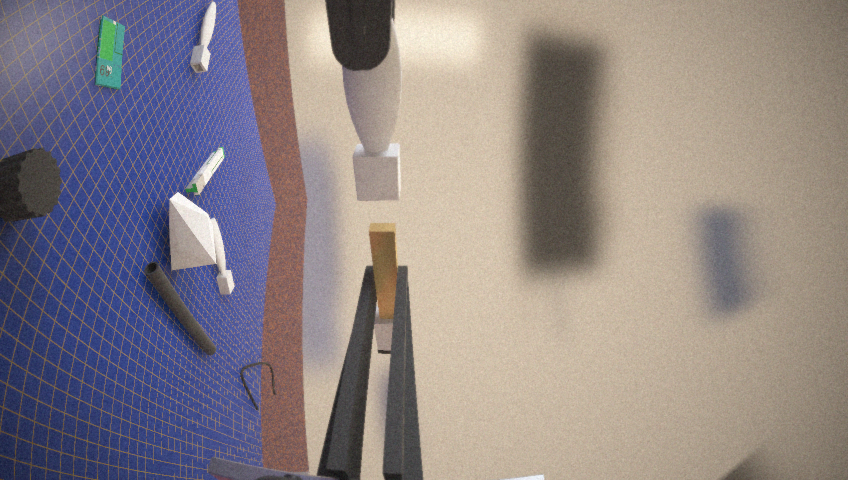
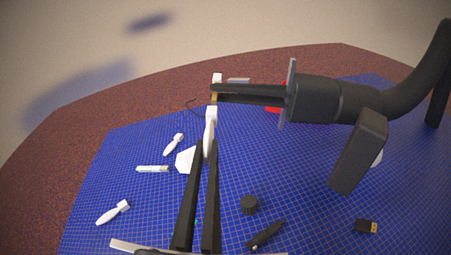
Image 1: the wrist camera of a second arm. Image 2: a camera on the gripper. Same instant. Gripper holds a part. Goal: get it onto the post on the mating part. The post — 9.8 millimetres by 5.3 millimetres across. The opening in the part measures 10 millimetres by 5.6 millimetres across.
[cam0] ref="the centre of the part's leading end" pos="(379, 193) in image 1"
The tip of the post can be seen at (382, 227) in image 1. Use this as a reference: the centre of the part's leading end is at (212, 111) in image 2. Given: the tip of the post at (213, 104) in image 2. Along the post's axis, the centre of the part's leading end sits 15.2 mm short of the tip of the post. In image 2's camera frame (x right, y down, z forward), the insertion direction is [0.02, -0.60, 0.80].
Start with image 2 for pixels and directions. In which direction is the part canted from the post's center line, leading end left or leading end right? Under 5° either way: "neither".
neither

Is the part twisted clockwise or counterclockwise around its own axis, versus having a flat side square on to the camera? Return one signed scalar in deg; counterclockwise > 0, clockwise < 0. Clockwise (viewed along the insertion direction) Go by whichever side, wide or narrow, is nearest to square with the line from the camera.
+8

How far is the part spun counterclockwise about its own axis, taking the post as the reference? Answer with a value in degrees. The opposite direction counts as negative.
0

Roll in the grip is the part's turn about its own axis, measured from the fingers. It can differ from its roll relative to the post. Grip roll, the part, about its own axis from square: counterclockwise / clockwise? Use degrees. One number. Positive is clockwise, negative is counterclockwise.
0

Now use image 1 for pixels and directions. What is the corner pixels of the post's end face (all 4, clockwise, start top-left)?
(370, 223), (395, 223), (394, 231), (368, 231)

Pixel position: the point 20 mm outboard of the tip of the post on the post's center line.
(378, 181)

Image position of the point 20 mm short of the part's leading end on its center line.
(375, 141)

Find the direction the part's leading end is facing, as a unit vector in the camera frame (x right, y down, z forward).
[-0.01, 0.77, 0.64]

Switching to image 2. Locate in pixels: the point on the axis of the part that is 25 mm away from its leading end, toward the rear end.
(210, 126)

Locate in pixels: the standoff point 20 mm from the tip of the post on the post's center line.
(212, 114)

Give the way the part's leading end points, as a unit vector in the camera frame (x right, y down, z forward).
[0.02, -0.60, 0.80]

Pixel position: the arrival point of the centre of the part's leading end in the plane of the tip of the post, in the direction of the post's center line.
(213, 104)

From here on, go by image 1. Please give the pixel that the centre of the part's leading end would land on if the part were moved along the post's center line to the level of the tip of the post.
(382, 227)
